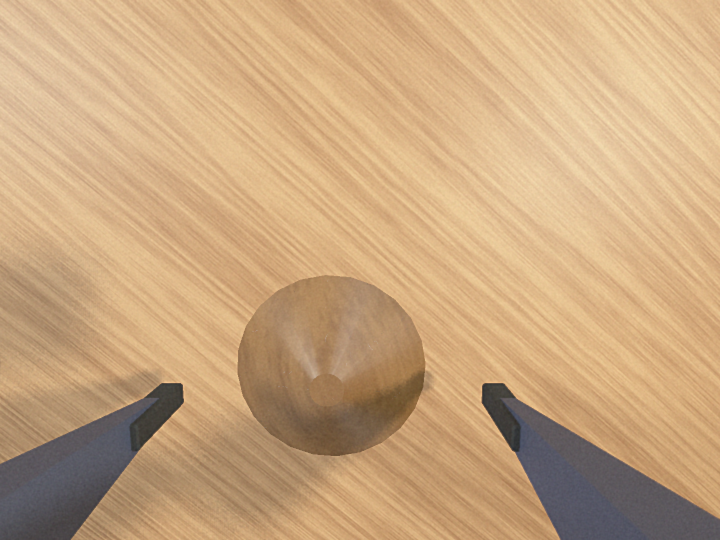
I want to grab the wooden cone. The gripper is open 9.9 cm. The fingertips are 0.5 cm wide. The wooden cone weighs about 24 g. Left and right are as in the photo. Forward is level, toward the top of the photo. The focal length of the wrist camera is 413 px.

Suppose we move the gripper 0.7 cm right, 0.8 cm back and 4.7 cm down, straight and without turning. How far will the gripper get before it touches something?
About 3.4 cm

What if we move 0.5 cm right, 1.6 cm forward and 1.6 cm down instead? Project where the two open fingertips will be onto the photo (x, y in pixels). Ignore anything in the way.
[214, 333] and [483, 333]

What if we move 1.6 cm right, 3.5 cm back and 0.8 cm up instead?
[227, 505] and [532, 505]

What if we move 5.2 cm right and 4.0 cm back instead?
[339, 503] and [627, 504]

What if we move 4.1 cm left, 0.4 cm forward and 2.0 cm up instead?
[10, 410] and [358, 411]

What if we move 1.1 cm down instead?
[197, 379] and [472, 379]

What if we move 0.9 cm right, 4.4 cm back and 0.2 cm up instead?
[215, 517] and [504, 517]
